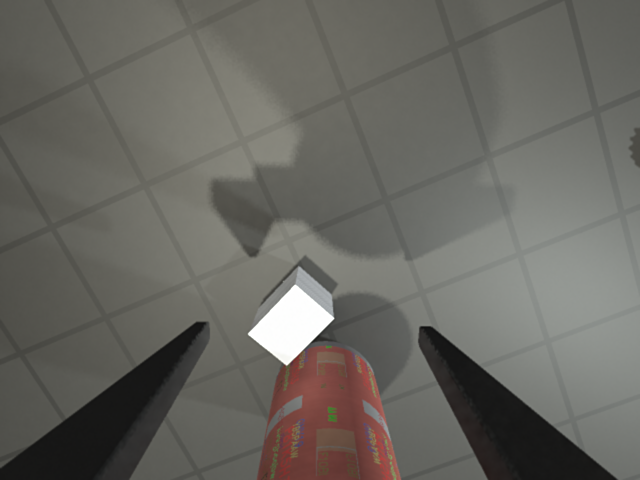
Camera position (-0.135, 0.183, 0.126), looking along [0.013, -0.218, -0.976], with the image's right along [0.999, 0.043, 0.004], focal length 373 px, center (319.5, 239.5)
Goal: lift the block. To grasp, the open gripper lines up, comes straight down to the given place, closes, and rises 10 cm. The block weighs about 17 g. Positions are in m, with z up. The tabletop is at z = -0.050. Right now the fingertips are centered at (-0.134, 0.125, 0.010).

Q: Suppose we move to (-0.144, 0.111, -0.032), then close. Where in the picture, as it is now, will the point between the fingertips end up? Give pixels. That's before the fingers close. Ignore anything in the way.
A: (292, 317)

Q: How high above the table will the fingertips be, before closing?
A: 0.018 m

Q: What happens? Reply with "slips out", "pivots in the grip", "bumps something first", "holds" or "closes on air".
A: holds

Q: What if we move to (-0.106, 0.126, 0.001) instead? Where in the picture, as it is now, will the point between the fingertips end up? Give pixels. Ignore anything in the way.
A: (393, 322)

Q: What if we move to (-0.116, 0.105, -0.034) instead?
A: (352, 329)

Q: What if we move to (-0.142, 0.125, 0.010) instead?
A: (290, 331)

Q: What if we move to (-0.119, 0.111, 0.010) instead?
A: (357, 371)
